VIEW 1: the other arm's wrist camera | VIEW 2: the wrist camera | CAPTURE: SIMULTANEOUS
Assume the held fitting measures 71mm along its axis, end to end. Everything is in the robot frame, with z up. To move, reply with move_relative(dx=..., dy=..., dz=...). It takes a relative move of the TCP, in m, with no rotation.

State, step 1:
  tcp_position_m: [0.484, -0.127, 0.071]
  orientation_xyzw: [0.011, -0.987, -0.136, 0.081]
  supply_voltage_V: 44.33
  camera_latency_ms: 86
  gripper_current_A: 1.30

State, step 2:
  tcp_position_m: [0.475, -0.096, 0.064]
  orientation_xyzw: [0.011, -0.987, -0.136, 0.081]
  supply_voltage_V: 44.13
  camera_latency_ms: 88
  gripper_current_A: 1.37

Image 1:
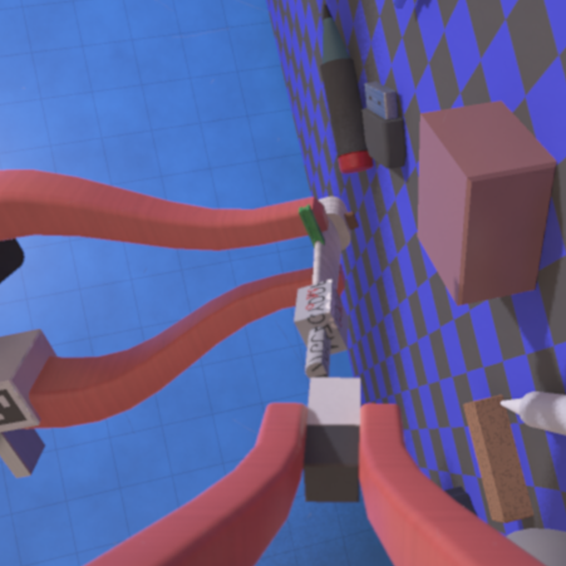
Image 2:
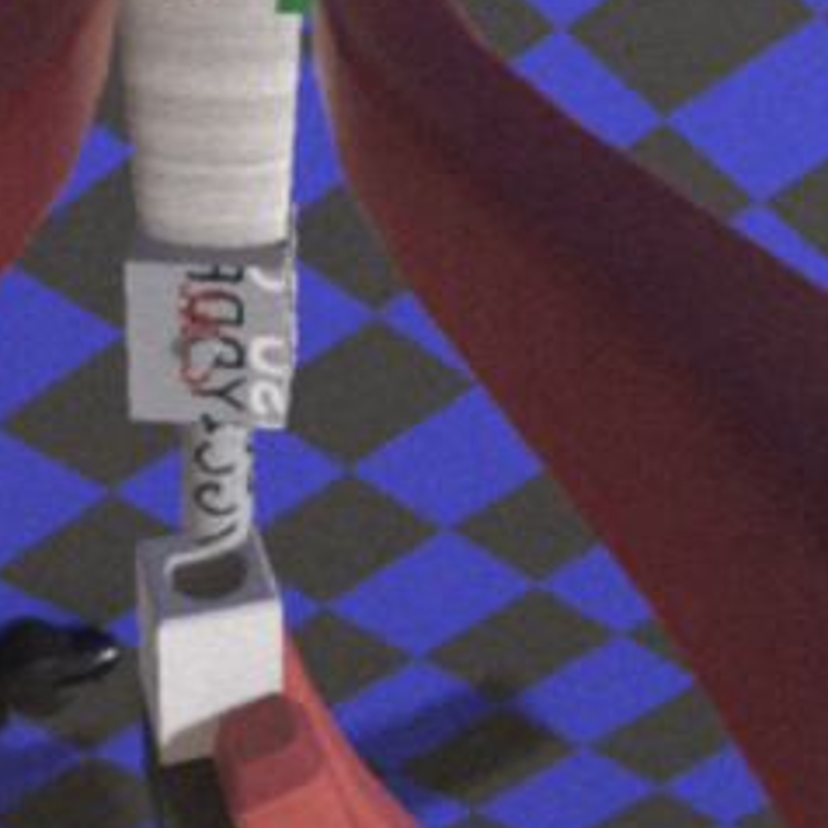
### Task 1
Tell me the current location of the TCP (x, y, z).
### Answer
[0.475, -0.096, 0.064]
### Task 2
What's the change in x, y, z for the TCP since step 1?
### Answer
[-0.009, 0.031, -0.007]
